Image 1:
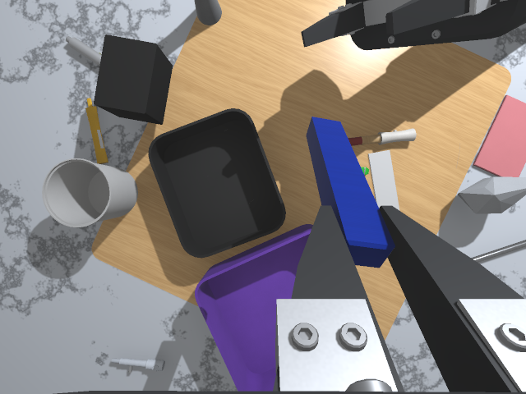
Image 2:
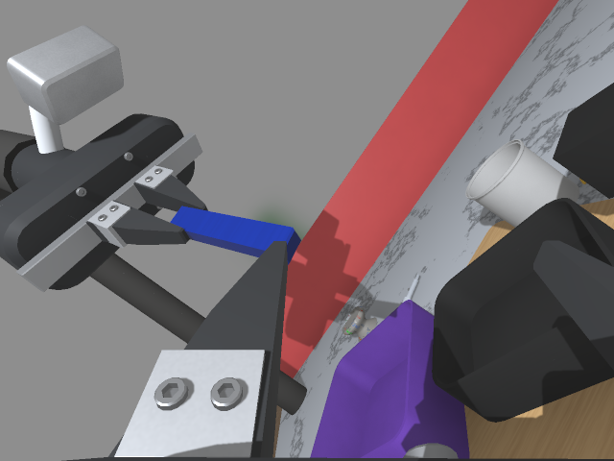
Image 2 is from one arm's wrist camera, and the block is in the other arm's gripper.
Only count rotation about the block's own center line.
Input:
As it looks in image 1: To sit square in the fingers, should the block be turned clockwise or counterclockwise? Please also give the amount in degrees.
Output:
Counterclockwise, 11°
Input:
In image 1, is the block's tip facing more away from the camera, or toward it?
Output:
Away
